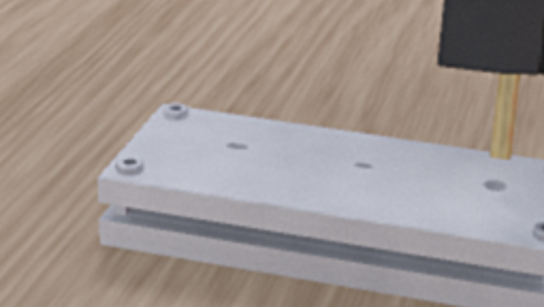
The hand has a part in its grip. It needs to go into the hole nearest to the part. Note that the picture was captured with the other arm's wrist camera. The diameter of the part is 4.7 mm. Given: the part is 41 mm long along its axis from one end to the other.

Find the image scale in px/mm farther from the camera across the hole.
2.0
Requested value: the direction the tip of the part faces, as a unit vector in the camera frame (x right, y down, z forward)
[-0.09, 0.99, 0.14]
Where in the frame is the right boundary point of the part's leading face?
(510,159)
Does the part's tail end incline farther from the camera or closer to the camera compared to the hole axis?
Farther
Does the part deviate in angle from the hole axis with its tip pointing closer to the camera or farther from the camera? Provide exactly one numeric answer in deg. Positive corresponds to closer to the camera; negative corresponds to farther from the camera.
20
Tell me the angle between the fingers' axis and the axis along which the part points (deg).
0
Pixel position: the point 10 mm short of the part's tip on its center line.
(505,113)
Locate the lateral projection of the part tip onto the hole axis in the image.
(499,157)
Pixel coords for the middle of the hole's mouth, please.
(495,185)
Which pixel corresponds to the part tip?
(500,158)
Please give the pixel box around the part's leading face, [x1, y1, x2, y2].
[489, 156, 510, 159]
